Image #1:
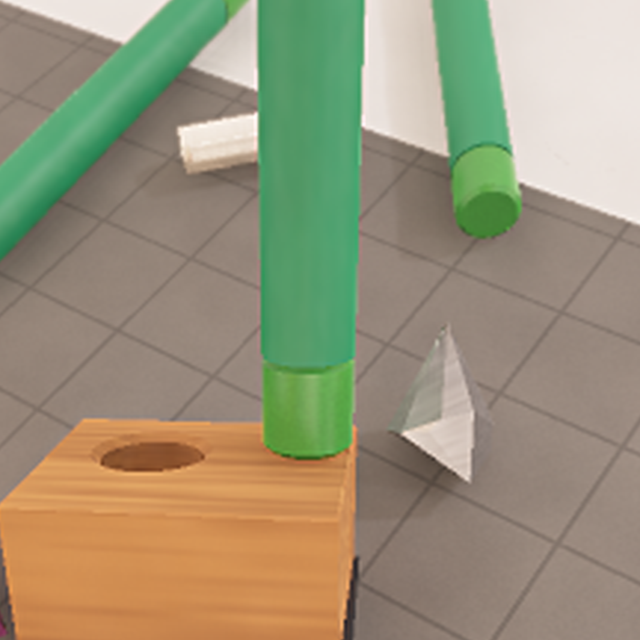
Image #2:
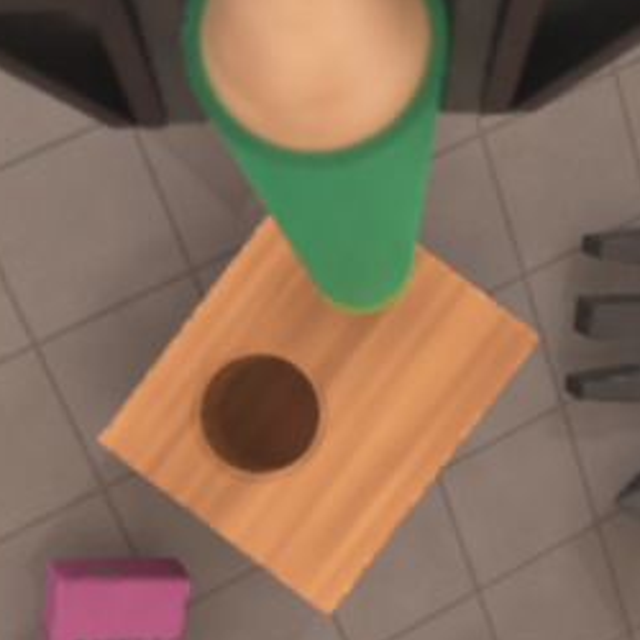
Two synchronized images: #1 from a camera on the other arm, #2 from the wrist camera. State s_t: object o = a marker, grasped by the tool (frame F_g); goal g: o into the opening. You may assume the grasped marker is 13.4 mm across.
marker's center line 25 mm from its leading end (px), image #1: (308, 274)
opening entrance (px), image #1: (151, 450)
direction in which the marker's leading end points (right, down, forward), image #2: [0.01, 0.01, 1.00]

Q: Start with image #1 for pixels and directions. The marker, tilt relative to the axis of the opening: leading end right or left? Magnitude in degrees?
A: 0 deg
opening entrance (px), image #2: (259, 413)
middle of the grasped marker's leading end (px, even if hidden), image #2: (360, 263)

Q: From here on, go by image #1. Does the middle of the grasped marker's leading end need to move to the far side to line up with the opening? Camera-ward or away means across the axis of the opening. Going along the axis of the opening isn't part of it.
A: yes
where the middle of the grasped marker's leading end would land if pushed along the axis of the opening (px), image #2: (360, 264)
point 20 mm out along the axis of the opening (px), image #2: (242, 414)
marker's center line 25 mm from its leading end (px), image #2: (356, 242)

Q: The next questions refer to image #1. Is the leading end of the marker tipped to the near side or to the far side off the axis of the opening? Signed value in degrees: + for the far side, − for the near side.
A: 0
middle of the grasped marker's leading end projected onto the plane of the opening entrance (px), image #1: (307, 453)
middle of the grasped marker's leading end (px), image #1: (307, 446)
